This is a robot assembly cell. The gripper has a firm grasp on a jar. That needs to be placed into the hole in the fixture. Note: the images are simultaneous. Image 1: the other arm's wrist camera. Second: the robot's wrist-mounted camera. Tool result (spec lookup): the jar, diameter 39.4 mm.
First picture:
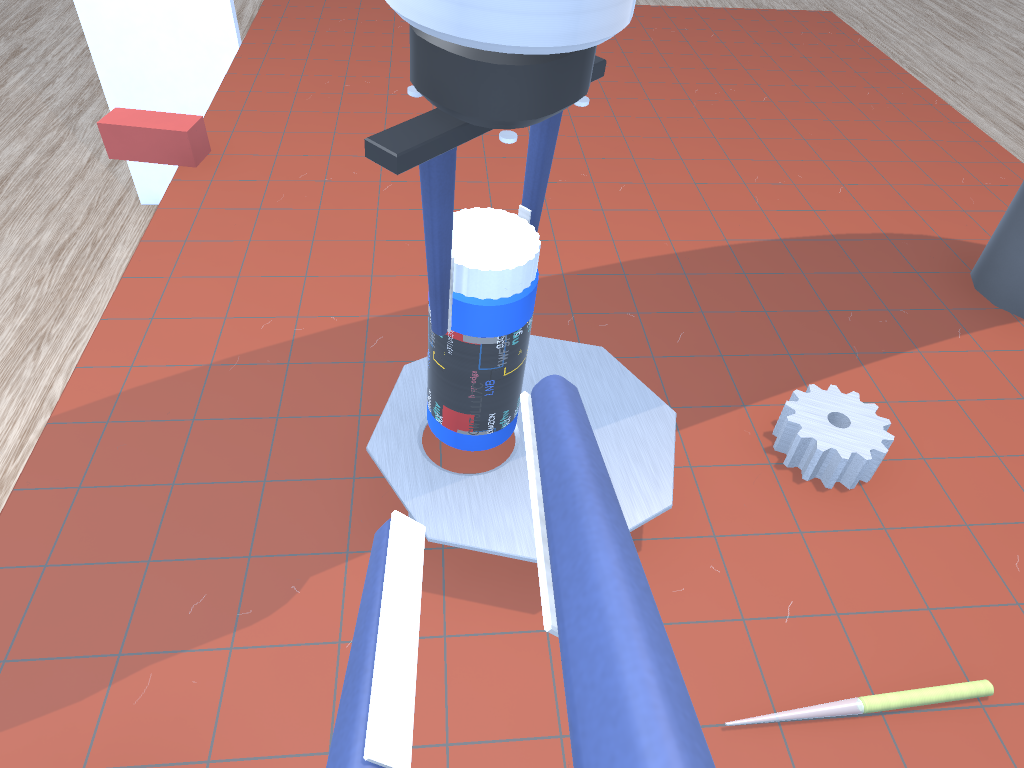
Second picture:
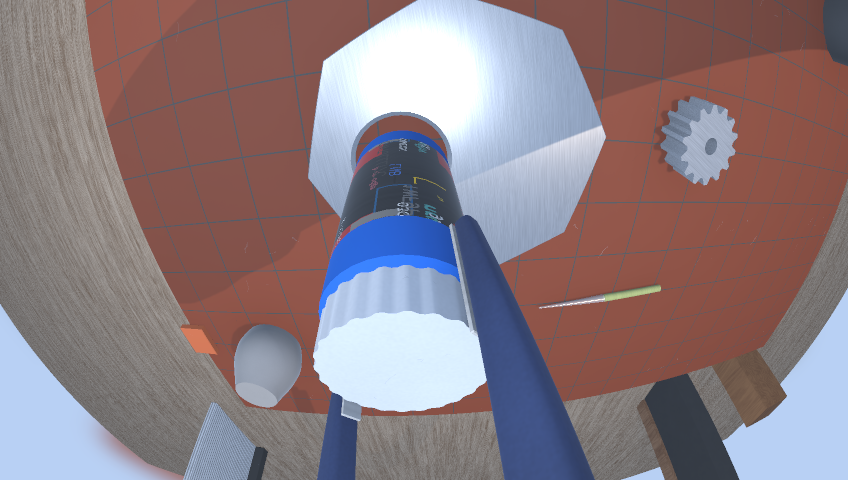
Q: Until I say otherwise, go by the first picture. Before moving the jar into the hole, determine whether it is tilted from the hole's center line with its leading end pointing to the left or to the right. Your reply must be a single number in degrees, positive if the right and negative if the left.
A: -2
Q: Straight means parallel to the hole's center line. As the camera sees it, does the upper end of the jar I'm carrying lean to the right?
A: Yes
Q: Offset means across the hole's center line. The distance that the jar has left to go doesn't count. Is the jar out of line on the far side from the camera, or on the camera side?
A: On the camera side, 1 mm.
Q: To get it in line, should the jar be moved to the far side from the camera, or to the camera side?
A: To the far side from the camera, 1 mm.
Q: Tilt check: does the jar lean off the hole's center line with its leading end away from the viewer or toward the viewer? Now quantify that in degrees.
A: Away, 3 degrees
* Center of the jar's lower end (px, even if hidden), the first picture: [471, 418]
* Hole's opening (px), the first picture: [468, 435]
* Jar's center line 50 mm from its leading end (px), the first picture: [478, 335]
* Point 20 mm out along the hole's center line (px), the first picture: [469, 404]
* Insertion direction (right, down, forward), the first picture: [-0.05, 0.72, 0.69]
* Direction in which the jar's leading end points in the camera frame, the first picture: [-0.09, 0.69, 0.72]
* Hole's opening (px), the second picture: [401, 161]
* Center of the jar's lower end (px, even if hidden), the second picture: [402, 173]
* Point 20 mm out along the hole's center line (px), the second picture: [398, 177]
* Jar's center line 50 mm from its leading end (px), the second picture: [402, 242]
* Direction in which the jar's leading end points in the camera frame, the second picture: [-0.05, -0.58, 0.81]
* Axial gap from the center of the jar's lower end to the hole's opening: 12 mm
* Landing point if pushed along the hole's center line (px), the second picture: [403, 163]
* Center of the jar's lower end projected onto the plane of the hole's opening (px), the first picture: [471, 437]
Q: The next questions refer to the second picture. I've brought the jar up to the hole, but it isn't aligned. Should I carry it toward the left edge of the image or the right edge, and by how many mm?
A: The left edge, 1 mm
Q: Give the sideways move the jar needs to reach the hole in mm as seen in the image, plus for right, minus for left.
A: -1 mm
